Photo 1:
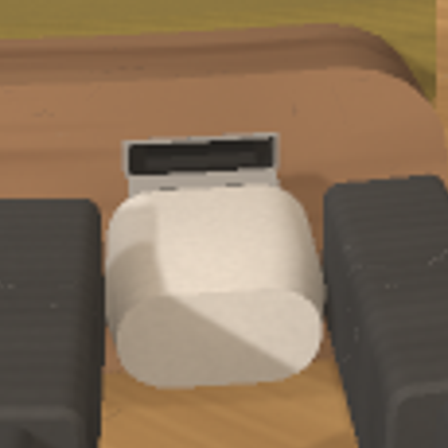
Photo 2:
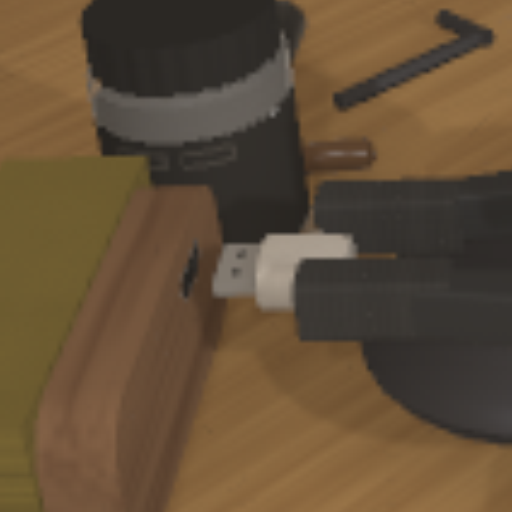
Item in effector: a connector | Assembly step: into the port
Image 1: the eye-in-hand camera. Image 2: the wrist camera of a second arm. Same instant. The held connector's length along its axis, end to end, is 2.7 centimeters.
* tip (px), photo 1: (202, 192)
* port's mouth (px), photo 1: (201, 164)
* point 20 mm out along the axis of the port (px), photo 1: (212, 259)
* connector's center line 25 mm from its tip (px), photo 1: (218, 327)
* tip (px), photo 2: (219, 272)
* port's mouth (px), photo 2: (190, 272)
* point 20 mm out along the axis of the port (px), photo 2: (286, 270)
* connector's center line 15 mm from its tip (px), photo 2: (291, 271)
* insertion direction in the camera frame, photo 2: [-0.99, 0.05, 0.15]
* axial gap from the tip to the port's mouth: 6.2 mm
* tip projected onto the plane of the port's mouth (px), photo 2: (190, 273)
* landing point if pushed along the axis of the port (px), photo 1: (199, 165)
